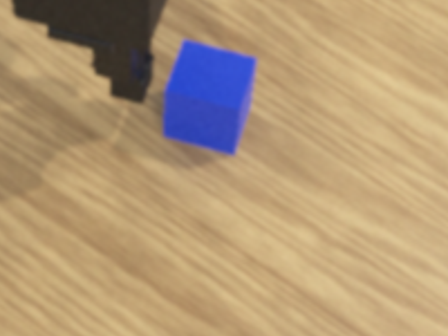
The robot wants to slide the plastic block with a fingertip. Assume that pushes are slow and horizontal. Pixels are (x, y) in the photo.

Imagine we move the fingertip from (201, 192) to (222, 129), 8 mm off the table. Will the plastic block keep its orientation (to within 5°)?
No.
